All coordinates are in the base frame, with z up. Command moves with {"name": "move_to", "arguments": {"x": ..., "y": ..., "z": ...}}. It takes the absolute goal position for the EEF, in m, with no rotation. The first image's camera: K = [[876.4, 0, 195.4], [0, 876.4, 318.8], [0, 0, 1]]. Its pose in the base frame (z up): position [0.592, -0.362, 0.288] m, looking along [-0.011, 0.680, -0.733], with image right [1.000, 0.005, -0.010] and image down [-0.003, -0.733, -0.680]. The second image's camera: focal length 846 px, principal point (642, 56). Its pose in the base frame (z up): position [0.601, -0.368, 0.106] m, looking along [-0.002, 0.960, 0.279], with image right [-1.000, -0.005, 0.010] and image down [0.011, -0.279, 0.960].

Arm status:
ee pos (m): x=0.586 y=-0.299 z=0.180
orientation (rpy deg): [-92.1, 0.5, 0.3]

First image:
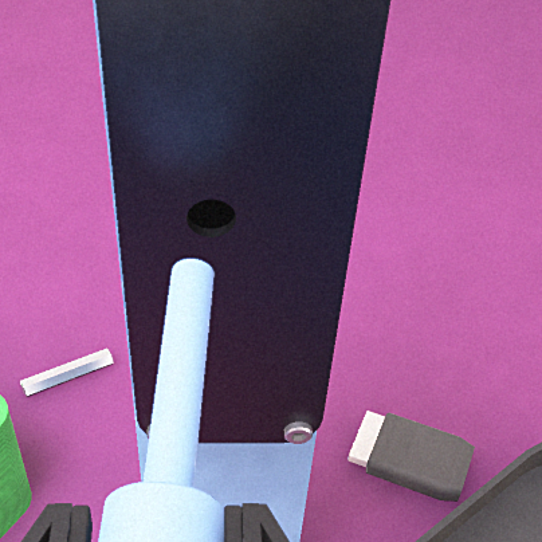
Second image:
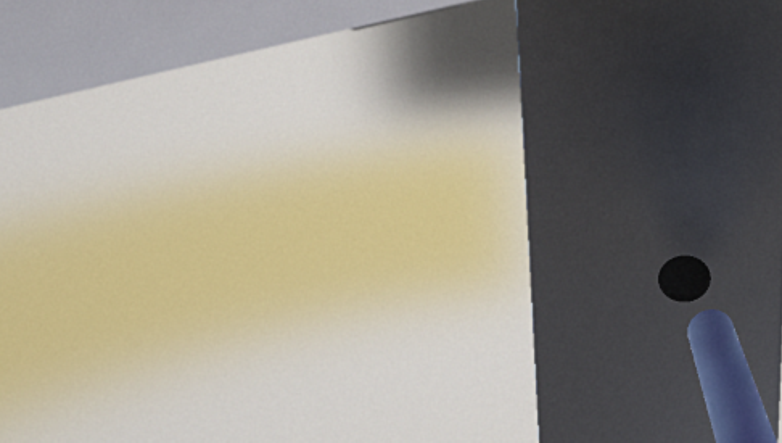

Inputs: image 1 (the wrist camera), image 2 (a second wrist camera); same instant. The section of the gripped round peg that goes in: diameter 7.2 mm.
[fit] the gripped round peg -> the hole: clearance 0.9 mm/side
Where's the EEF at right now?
x=0.586 y=-0.299 z=0.180
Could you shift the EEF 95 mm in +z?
{"name": "move_to", "arguments": {"x": 0.586, "y": -0.299, "z": 0.275}}
